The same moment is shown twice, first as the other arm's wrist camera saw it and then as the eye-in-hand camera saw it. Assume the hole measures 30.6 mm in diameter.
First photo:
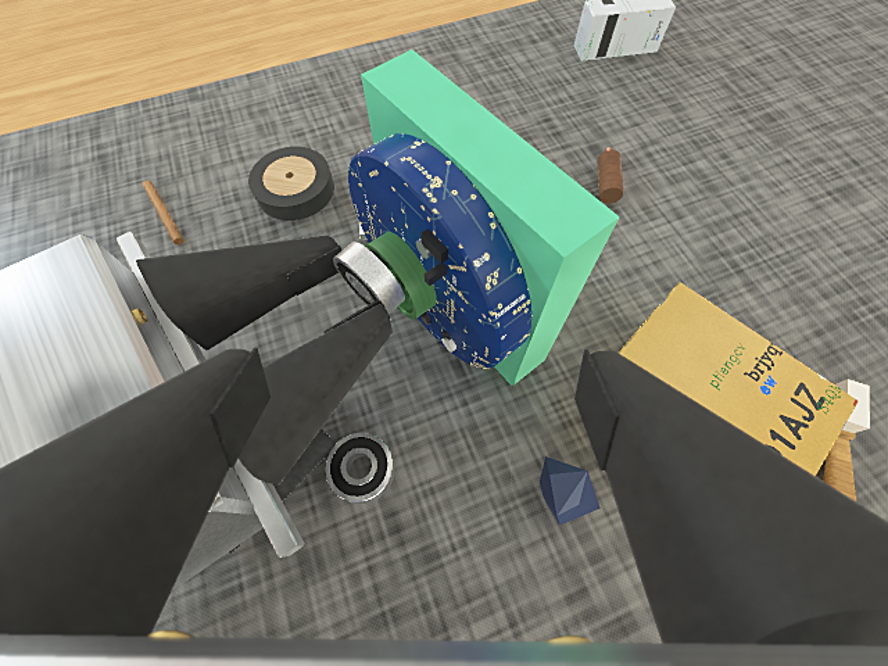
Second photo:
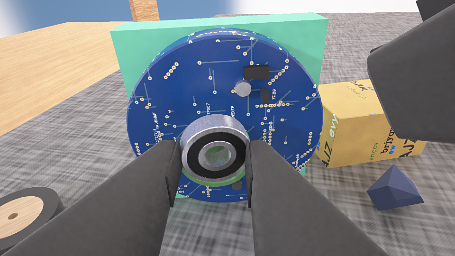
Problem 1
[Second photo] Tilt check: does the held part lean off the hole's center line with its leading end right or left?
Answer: Left
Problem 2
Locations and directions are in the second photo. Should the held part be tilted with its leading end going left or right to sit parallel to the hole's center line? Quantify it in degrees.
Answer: 8° right
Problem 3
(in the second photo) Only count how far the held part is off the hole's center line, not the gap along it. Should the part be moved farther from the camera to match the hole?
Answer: Yes
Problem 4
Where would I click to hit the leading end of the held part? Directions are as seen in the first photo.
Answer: (377, 272)
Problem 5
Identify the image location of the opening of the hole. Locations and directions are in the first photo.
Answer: (389, 283)
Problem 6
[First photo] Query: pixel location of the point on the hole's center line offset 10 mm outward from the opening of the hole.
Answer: (369, 296)
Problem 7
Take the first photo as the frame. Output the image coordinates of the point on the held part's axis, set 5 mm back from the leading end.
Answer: (368, 280)
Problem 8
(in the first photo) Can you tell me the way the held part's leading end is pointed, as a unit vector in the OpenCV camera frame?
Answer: [0.69, -0.68, 0.26]
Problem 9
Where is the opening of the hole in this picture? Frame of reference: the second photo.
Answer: (215, 159)
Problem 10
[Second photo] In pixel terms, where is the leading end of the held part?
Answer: (214, 142)
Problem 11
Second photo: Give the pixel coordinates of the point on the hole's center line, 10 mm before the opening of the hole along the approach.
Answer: (215, 173)
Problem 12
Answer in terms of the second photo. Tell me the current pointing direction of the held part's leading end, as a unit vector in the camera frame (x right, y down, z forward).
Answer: [-0.18, -0.57, 0.81]
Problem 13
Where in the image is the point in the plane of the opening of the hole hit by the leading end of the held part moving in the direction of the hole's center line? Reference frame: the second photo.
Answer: (214, 137)
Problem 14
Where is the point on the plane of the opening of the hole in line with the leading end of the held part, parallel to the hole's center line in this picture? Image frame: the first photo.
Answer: (386, 266)
